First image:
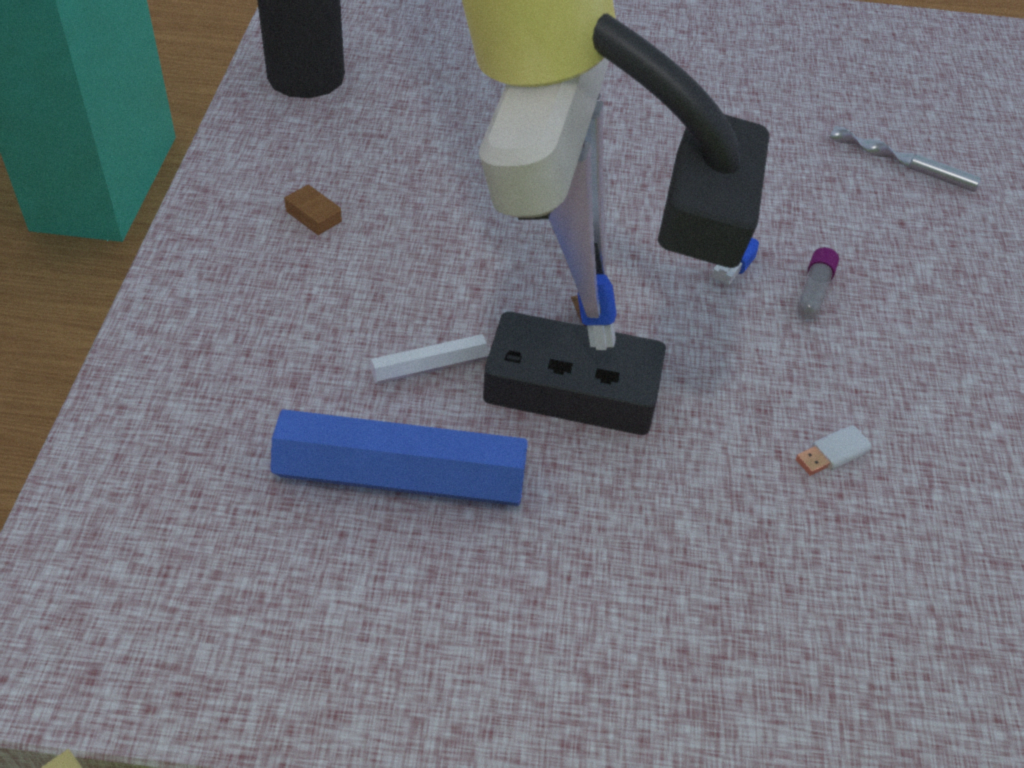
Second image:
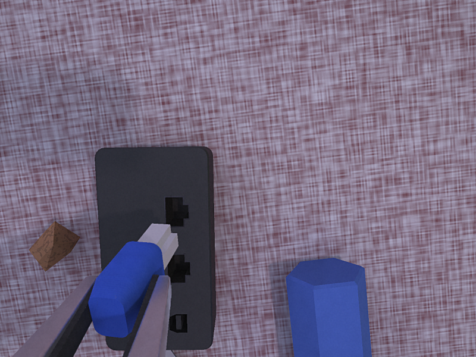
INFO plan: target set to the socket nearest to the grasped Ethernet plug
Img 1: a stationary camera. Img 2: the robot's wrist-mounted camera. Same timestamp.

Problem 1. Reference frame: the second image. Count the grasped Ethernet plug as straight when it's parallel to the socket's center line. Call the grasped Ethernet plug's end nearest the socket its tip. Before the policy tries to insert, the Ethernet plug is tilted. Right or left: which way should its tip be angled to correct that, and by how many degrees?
Left, 8.9 degrees
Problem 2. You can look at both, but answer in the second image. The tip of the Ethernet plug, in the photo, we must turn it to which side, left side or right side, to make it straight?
left
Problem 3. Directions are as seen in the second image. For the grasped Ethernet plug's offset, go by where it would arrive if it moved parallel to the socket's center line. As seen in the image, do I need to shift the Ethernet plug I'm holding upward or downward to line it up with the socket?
upward
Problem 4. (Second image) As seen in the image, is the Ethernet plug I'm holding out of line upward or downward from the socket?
downward
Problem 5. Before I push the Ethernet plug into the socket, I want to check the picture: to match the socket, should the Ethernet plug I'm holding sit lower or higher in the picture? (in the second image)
higher
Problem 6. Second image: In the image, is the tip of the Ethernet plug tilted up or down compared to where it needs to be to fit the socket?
up
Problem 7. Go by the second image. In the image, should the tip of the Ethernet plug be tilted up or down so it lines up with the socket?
down
